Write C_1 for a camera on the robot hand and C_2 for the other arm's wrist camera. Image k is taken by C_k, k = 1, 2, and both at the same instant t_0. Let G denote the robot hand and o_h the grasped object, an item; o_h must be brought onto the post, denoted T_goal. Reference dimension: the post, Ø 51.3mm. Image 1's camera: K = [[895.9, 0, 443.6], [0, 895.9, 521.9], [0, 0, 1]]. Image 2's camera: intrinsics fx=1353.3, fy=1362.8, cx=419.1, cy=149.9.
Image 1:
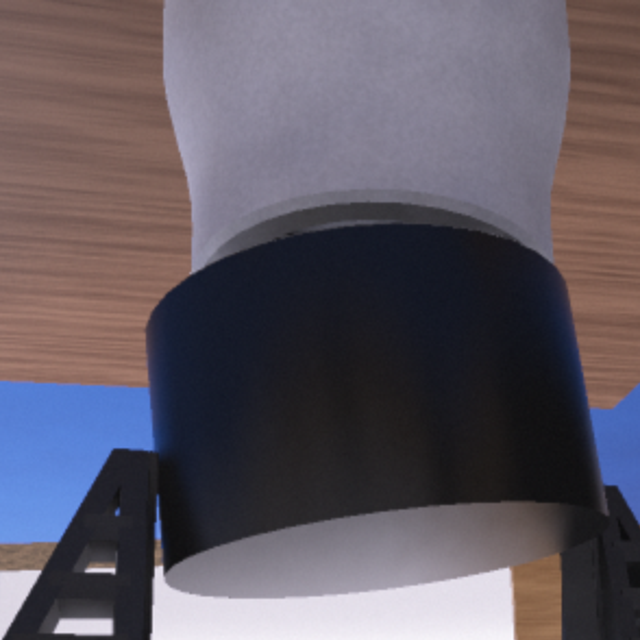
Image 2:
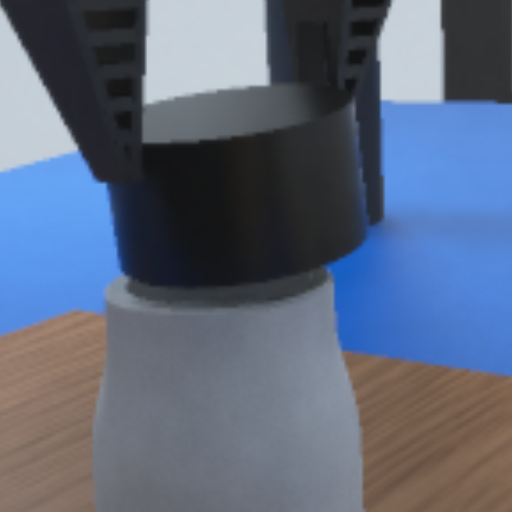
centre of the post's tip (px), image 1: [375, 304]
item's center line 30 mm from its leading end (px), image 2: [227, 115]

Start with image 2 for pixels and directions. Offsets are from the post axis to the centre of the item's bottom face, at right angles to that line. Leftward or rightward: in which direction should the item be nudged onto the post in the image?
Leftward

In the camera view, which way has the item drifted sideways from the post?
To the right
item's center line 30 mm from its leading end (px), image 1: [390, 551]
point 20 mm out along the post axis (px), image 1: [379, 435]
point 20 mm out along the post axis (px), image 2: [215, 192]
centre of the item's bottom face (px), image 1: [362, 334]
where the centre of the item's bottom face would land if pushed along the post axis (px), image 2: [247, 279]

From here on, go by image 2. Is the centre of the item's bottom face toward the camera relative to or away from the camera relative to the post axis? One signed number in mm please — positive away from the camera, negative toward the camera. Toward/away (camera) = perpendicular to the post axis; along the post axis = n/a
-1
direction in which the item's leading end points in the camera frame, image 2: [0.10, 0.97, 0.23]

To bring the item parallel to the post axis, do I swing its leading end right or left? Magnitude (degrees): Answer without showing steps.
left, 5 degrees

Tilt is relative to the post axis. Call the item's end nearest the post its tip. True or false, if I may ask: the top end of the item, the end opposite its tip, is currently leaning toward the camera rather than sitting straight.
True

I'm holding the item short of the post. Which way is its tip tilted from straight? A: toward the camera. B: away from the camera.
B
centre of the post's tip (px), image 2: [220, 279]
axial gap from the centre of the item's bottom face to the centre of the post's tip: 8 mm
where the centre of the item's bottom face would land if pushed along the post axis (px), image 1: [361, 283]
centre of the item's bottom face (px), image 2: [245, 246]

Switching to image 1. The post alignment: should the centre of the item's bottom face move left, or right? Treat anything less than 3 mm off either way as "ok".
ok

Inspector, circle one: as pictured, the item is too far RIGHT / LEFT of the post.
Left
